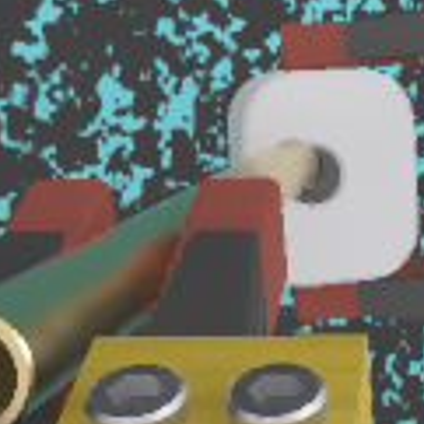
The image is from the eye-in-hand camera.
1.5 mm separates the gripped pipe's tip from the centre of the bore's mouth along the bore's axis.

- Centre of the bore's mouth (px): (313,176)
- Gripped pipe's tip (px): (292,165)
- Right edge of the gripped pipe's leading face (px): (319,165)
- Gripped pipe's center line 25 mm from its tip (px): (266,182)
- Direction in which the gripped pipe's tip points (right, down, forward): [0.00, -0.05, 1.00]
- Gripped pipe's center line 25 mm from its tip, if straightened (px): (324,180)
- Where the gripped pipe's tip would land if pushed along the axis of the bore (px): (290,164)

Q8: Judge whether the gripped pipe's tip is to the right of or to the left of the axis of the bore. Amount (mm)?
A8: 4 mm left

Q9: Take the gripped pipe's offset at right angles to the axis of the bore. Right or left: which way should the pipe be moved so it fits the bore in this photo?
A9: right

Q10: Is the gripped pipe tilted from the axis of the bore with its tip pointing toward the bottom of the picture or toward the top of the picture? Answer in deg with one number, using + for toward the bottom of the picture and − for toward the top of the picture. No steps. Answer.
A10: -0.5

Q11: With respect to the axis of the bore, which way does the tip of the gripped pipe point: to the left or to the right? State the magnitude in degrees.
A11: 18.2 degrees right

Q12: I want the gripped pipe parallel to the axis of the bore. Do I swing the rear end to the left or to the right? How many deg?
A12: 18.2 degrees right
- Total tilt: 18.2 degrees
